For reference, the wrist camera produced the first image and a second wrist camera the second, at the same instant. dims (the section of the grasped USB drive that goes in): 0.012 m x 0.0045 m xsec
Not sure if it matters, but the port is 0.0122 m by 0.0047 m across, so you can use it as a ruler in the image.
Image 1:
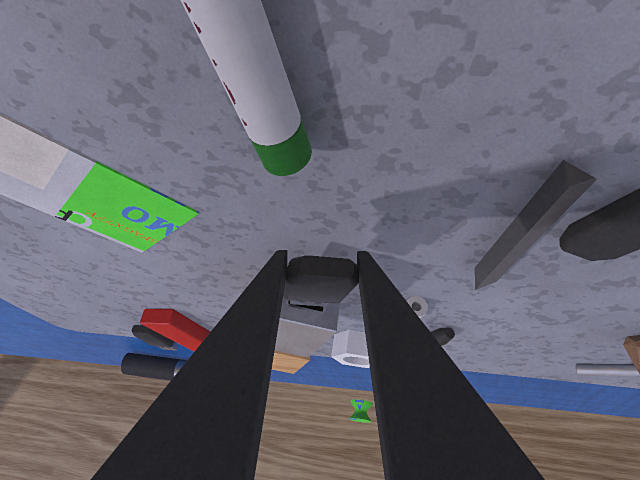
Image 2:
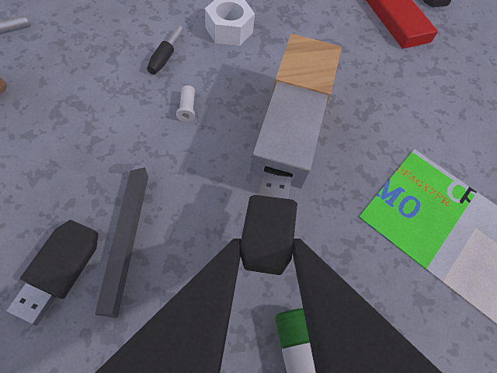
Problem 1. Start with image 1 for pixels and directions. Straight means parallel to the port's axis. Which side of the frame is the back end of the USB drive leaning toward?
Left
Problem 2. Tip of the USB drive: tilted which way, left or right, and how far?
7° to the right
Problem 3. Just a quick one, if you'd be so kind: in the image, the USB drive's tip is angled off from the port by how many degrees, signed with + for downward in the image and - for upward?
-7°
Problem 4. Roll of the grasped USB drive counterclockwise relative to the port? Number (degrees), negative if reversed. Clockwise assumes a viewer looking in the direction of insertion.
8
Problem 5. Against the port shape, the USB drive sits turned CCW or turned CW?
CCW
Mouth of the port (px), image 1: (306, 301)
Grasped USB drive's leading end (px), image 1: (308, 298)
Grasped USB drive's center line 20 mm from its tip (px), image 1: (316, 285)
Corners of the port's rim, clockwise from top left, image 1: (290, 290), (324, 299), (322, 312), (287, 303)
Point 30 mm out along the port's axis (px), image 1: (331, 268)
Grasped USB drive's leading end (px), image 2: (276, 178)
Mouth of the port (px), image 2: (278, 172)
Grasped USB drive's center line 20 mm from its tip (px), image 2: (270, 218)
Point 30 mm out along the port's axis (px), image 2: (259, 237)
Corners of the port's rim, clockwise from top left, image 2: (264, 165), (293, 173), (291, 179), (263, 171)
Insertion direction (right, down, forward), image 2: [0.28, -0.84, 0.46]
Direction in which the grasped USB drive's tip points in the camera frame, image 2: [0.17, -0.79, 0.59]
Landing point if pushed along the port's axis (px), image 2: (278, 172)
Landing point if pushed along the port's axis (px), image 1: (306, 301)
